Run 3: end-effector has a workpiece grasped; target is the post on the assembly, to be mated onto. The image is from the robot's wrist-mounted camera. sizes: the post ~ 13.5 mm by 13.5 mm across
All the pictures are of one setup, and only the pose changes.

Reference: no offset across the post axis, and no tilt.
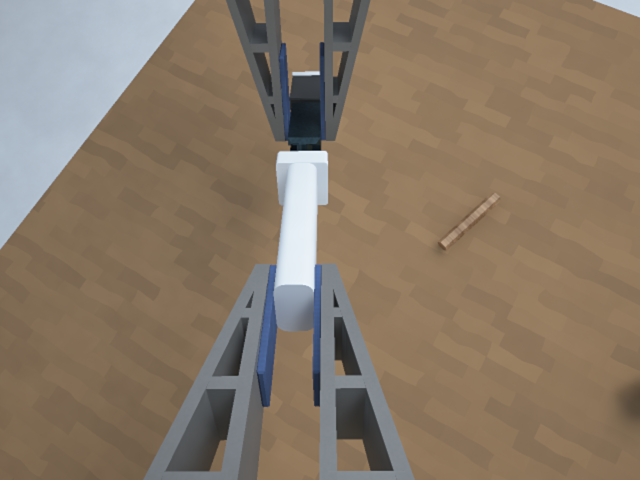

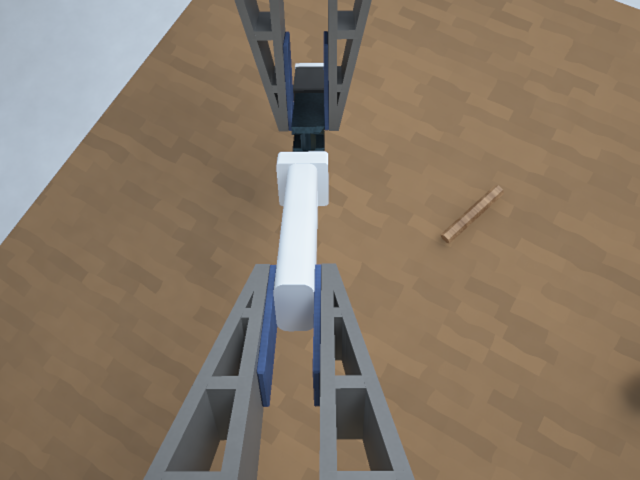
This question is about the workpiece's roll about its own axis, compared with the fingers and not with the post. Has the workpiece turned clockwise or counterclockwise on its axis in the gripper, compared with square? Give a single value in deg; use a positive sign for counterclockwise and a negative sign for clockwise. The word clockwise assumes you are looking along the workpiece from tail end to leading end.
0
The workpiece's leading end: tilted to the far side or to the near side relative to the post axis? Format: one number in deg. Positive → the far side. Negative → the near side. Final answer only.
0

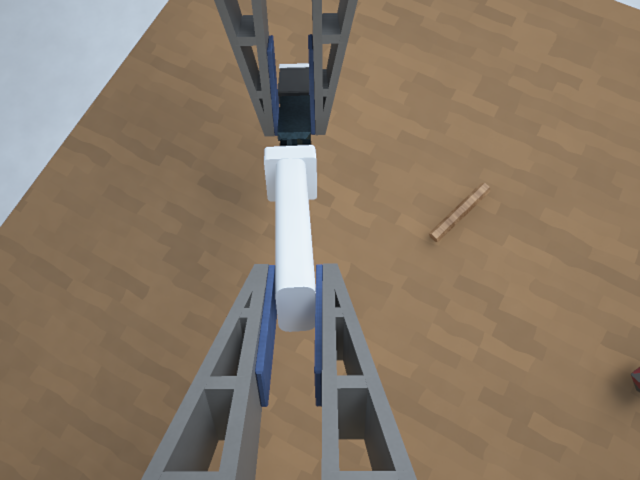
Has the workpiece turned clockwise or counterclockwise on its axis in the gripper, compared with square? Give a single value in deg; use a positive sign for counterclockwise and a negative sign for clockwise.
0
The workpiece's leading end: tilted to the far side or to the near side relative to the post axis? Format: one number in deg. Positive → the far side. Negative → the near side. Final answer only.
-1

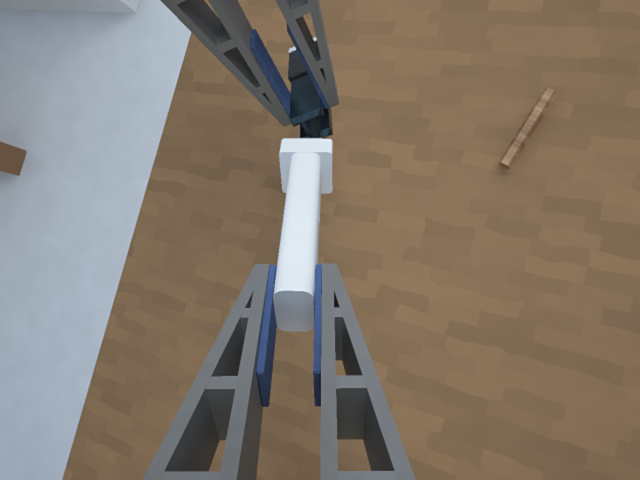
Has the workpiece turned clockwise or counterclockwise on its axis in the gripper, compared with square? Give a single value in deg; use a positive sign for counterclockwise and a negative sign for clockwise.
0
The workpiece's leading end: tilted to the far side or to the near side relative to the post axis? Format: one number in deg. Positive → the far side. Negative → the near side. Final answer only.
-2
